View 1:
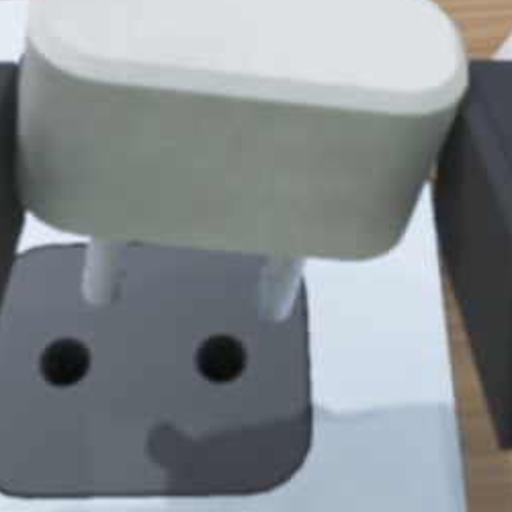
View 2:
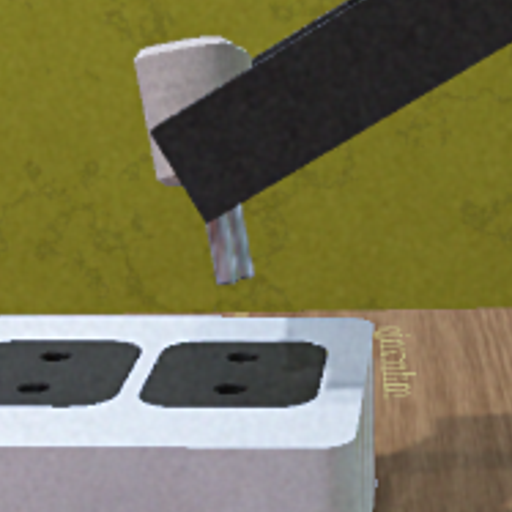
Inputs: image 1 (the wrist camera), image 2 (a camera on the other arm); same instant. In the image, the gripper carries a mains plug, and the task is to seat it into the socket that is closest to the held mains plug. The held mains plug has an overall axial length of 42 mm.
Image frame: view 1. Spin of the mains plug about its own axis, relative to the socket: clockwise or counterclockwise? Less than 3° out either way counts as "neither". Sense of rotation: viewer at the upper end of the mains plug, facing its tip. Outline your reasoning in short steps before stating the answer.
Across its tip, its midline runs from [82, 290] to [288, 309]
Matched to the socket, that would run from [82, 290] to [288, 309]
So it's rolled about 0°
Answer: neither
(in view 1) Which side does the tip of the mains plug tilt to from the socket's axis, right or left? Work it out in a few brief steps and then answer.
Tip at [186, 300]
30 mm back along its center line: [231, 114]
If it were straight, that would be at [161, 155]
The difference has a component of 78.4 px right
At about 10.62 px/mm, that's 78.4 / 10.62 = 7.4 mm
Its upper end leans asin(7.4 / 30) = 14° that way, so its tip points left
Answer: Left
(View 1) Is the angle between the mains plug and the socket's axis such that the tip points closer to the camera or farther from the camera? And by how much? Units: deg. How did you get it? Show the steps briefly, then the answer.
Tip at [186, 300]
30 mm back along its center line: [231, 114]
If it were straight, that would be at [161, 155]
The difference has a component of 31.9 px farther from the camera
At about 8.92 px/mm, that's 31.9 / 8.92 = 3.6 mm
Its upper end leans asin(3.6 / 30) = 7° that way, so its tip points closer to the camera
Answer: 7° closer
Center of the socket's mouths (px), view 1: [142, 360]
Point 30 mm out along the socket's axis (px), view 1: [112, 240]
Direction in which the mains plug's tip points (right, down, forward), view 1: [-0.16, 0.74, 0.65]
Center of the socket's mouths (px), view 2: [236, 372]
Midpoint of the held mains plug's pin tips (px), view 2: [236, 281]
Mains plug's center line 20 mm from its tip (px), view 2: [216, 173]
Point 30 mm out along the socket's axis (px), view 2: [229, 213]
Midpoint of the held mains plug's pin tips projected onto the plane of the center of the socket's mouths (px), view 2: [240, 361]
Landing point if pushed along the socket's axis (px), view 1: [196, 358]
